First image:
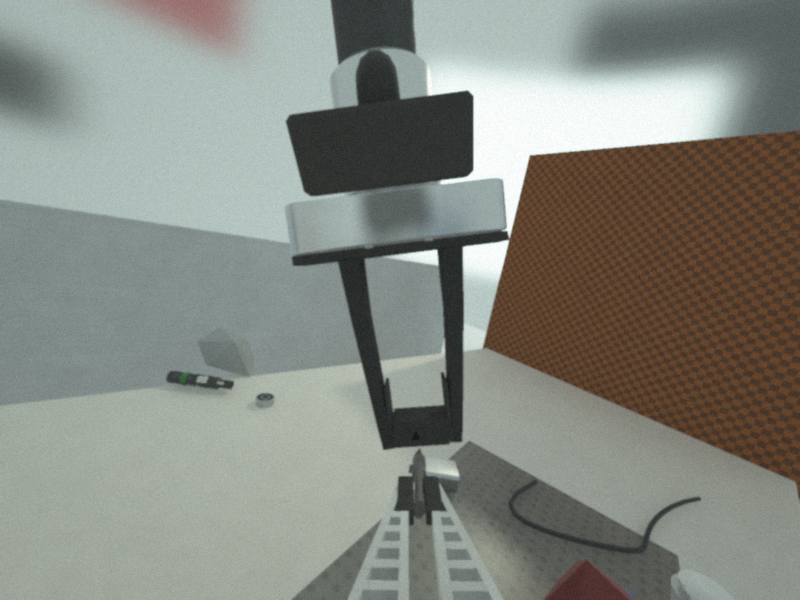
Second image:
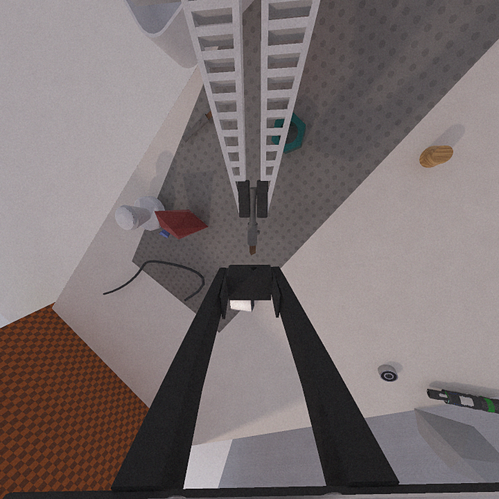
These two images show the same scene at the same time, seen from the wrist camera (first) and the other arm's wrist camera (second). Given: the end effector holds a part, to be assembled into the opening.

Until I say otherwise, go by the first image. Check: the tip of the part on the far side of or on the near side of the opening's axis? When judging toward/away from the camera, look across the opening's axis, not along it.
far side

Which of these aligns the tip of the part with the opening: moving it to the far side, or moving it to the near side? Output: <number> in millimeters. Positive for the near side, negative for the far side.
4

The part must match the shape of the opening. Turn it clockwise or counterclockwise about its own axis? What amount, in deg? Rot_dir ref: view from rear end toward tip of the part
Hard to tell from this view: somewhere between 5 deg counterclockwise and 34 deg counterclockwise. I'd look again from closer, or from another side.

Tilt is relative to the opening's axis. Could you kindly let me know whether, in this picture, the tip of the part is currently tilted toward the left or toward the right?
The tip is tilted toward the right.

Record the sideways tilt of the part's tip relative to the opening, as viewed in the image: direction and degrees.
Right, 2°

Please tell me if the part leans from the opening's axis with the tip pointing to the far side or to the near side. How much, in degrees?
far side, 1 deg

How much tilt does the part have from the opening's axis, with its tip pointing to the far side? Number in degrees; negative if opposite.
1

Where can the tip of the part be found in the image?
(419, 452)

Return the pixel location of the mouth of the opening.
(416, 436)

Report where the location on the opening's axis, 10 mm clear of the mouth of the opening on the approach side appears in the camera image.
(416, 444)

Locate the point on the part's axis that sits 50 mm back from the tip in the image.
(419, 508)

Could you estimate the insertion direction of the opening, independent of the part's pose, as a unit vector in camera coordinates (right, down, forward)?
[0.02, -0.04, 1.00]

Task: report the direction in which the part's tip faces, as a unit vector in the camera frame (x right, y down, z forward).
[0.06, -0.02, 1.00]

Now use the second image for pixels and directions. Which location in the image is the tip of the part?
(252, 253)

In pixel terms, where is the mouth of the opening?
(253, 268)

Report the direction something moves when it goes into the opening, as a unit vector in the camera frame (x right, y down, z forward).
[0.03, 0.88, 0.47]

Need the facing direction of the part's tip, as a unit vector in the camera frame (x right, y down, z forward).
[-0.01, 0.87, 0.49]

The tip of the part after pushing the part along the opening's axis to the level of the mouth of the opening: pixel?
(252, 265)

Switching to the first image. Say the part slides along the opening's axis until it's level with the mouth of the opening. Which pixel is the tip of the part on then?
(418, 443)
